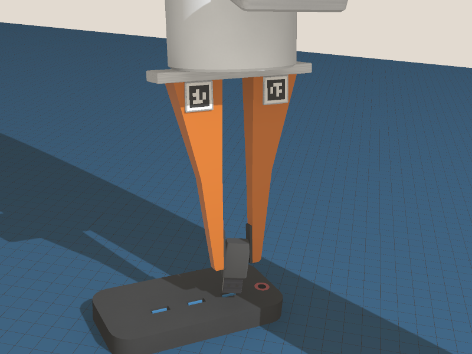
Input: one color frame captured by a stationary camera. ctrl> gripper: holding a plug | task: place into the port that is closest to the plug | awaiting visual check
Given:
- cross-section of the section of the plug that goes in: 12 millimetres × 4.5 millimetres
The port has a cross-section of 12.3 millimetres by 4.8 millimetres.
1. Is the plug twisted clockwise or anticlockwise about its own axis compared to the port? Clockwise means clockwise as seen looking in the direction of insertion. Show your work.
Across its lower end, its midline runs from (222, 291) to (240, 292)
Matched to the port, that would run from (223, 293) to (239, 290)
So it's rolled about 21° clockwise
Answer: clockwise
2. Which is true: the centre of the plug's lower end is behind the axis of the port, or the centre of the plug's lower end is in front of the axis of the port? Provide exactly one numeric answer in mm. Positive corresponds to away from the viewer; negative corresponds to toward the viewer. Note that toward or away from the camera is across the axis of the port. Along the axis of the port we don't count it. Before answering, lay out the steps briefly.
Lower end at (231, 291), port at (229, 293)
Gap along the axis ≈ 5.5 mm
Pushed straight in, it lands at (231, 299)
Its miss has a component of 5.2 px toward the viewer
Scale that way ≈ 0.83 px/mm
Offset = 5.2 / 0.83 = 6.3 mm
Answer: -6.3
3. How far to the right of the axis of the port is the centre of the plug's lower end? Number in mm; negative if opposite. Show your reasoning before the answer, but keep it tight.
Lower end at (231, 291), port at (229, 293)
Gap along the axis ≈ 5.5 mm
Pushed straight in, it lands at (231, 299)
Its miss has a component of 1.7 px to the right
Scale that way ≈ 1.55 px/mm
Offset = 1.7 / 1.55 = 1.1 mm
Answer: 1.1
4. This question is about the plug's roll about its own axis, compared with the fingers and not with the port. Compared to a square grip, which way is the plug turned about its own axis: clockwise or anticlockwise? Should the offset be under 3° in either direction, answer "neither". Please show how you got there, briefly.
Across its lower end, its midline runs from (222, 291) to (240, 292)
Square in the fingers, that would run from (223, 293) to (239, 290)
So it's rolled about 21° clockwise
Answer: clockwise
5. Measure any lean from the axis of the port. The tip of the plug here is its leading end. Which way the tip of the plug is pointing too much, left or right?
It points too much to the left.
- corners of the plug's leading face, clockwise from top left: (221, 289), (240, 290), (241, 293), (222, 293)
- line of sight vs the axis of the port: 58°
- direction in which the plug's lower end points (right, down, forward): [-0.11, 0.93, 0.34]
